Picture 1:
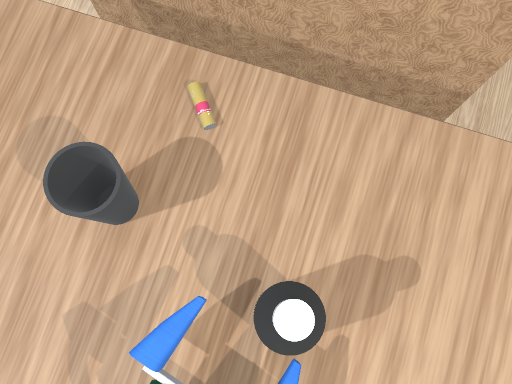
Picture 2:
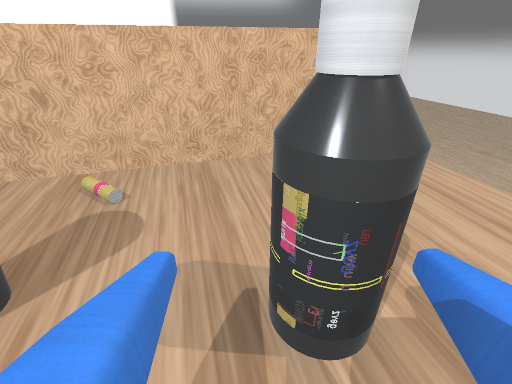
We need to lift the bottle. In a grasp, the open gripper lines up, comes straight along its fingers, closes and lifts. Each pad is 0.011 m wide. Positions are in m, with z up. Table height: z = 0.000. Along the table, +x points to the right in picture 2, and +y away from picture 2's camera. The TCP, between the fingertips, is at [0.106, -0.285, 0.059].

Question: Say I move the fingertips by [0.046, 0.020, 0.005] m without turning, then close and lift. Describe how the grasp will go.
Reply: A finger hits the bottle on the way in.

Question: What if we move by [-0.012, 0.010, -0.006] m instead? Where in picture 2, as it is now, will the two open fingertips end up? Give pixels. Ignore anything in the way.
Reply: [156, 257] and [369, 255]

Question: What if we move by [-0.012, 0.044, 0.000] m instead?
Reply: [175, 200] and [346, 198]

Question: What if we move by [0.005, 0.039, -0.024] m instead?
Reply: [211, 244] and [373, 242]

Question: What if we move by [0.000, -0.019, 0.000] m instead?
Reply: [159, 307] and [447, 303]

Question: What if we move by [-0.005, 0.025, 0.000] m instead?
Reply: [180, 221] and [374, 220]

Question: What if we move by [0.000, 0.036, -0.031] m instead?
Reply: [202, 258] and [363, 256]

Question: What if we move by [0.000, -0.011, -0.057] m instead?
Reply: [188, 380] and [390, 377]

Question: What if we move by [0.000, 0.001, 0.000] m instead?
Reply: [176, 260] and [413, 258]
